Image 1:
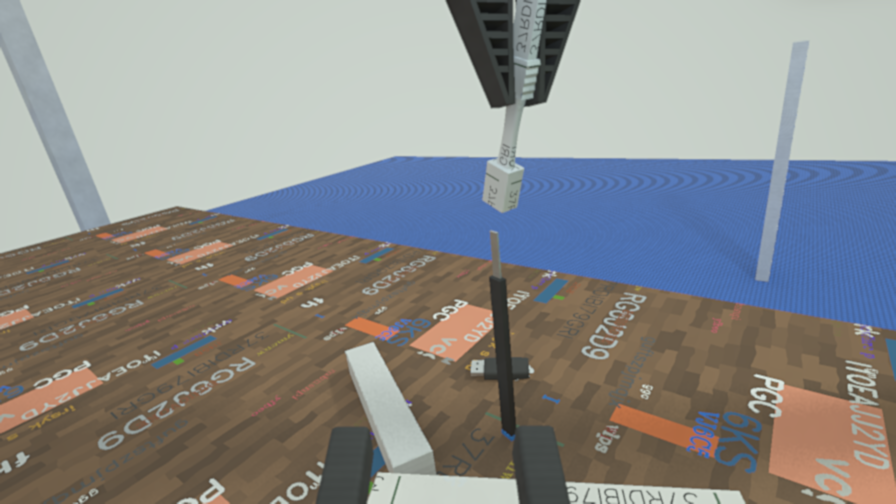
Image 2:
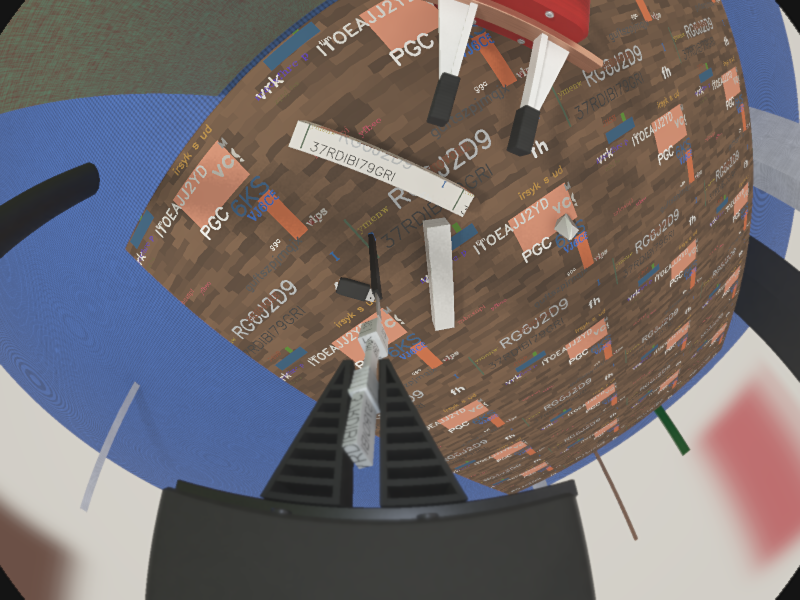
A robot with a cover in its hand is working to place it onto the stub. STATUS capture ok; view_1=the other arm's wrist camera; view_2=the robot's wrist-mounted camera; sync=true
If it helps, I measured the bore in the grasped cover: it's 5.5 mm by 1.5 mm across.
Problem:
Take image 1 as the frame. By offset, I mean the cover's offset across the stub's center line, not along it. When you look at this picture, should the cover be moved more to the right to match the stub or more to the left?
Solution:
left
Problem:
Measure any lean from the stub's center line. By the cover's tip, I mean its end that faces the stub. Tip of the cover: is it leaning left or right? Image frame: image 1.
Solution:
Left.
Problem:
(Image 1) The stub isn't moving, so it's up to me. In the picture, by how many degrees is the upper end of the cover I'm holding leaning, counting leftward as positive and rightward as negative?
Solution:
-11.0°
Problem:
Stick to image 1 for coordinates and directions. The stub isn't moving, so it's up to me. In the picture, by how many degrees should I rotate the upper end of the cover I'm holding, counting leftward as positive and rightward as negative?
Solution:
11.0°
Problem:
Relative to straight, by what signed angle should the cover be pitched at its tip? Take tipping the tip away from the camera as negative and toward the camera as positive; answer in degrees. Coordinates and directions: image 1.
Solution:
+14.7°
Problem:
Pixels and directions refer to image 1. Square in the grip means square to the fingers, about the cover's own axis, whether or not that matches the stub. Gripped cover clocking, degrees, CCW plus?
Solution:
+20.0°
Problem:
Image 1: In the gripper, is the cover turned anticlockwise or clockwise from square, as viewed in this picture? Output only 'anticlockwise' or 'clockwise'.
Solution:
anticlockwise
